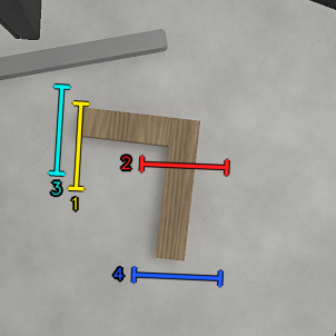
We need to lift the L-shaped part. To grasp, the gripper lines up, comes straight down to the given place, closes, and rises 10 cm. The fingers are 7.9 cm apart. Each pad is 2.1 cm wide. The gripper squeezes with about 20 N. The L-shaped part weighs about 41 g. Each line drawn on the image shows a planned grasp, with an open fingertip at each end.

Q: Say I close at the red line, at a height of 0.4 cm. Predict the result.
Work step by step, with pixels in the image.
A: Open fingertips: (141, 163) and (226, 167)
Way in: clear.
The fingers overlap it by 0.9 cm from their tips.
Width at the pads: 2.7 cm
Once gripped, the pads press on it head-on.
Weight: about 41 g
Center of mass: (156, 164), 2.2 cm horizontally from the middle of where it's gripped
The pads can hold that.
Answer: It's held firmly, and lifts cleanly.
